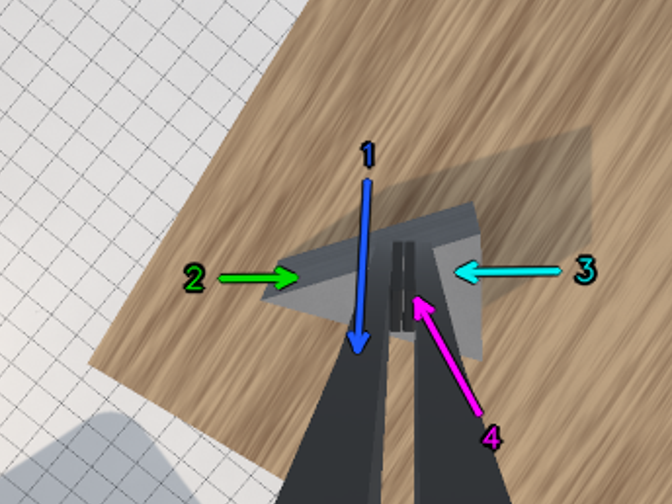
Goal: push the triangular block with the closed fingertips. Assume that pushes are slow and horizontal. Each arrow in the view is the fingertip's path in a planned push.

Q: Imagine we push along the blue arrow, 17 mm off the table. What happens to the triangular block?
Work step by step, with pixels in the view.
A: The push goes from (367, 181) to (357, 350).
In the view, it goes mostly down.
The center of mass is at (408, 277).
The push's line passes left of the center of mass.
Pushing down, left of the center of mass, turns it counterclockwise.
Answer: It slides, and turns counterclockwise by about 50° (seen from above).
